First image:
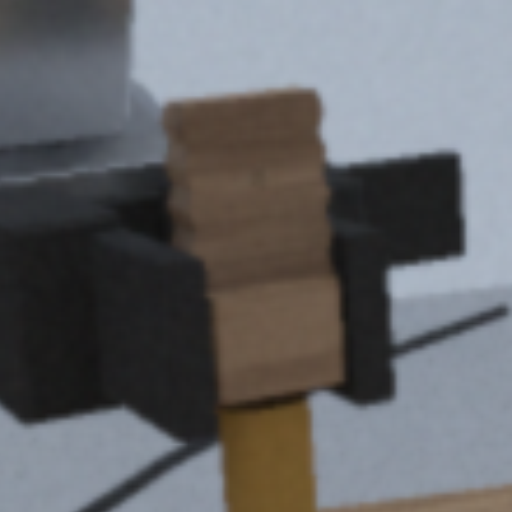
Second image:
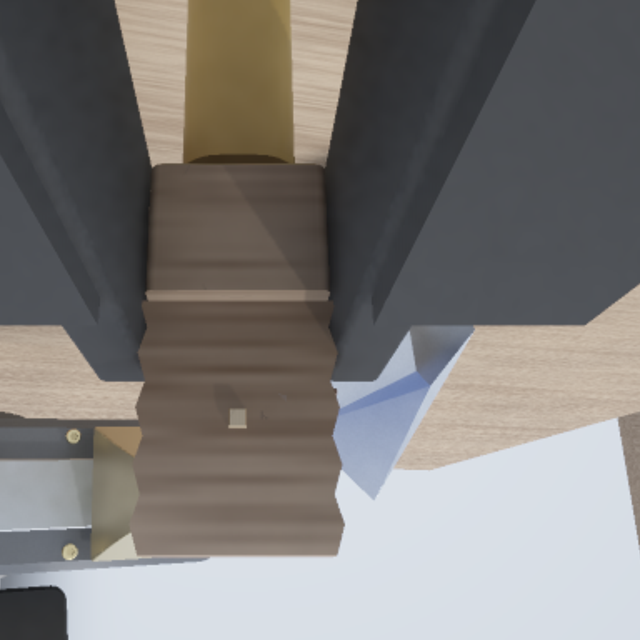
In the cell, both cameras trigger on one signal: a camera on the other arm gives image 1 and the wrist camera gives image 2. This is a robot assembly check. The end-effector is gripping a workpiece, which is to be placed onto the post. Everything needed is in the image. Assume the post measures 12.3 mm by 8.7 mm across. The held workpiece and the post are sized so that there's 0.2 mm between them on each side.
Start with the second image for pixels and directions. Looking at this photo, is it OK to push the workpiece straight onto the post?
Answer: Yes. It's lined up and straight, so guide it straight on.

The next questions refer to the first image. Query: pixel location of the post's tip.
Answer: [263, 400]

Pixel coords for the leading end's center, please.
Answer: [262, 383]

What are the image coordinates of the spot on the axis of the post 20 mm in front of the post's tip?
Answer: [252, 248]

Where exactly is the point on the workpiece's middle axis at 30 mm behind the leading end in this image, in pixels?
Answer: [245, 152]

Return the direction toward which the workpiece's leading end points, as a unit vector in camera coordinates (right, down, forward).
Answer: [0.07, 0.98, 0.20]

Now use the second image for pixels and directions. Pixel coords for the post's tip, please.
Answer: [238, 173]

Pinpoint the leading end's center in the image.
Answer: [238, 193]

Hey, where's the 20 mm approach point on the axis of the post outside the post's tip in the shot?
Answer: [238, 350]

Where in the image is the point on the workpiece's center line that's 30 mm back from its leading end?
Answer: [237, 477]

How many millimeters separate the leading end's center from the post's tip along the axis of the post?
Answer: 2.3 mm

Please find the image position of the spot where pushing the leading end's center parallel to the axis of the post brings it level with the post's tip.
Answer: [238, 174]

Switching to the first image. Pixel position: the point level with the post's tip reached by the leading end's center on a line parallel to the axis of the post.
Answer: [263, 400]
